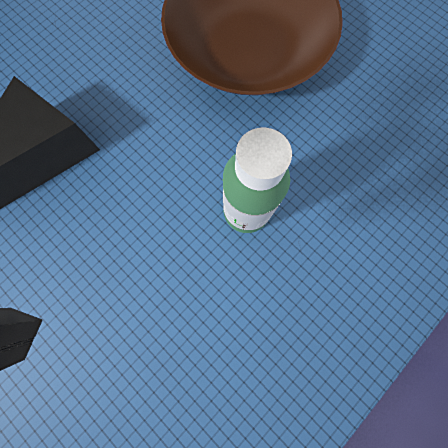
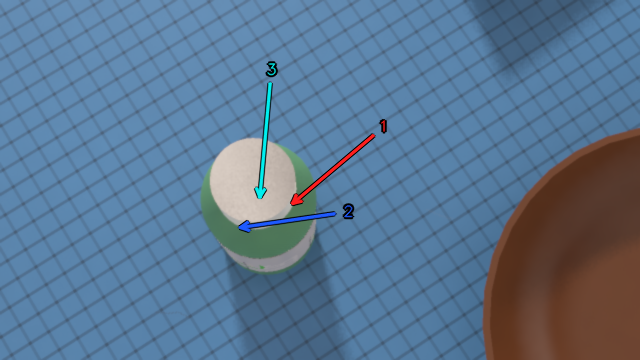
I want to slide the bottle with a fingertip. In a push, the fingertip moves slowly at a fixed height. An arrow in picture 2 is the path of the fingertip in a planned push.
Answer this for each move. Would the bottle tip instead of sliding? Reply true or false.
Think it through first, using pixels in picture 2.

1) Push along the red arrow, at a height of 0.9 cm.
Center of mass: [262, 209]
Path: [373, 135] to [292, 203]
The push is 0.9 cm up, and the edge of the base is 2.1 cm past the center of mass.
Tipping takes table friction over about 2.3, and most tables have less.
Answer: false
